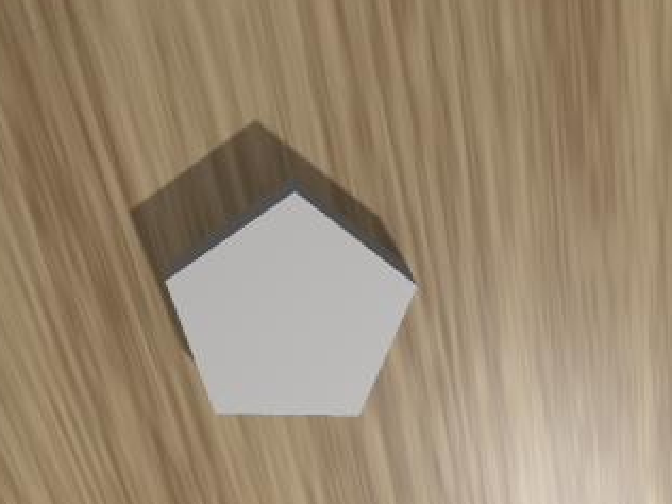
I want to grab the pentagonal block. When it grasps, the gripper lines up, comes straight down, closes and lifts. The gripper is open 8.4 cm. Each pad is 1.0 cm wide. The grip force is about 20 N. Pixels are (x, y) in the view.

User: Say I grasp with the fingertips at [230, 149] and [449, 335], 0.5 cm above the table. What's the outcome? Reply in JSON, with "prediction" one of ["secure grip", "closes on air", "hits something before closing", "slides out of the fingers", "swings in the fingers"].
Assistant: {"prediction": "secure grip"}
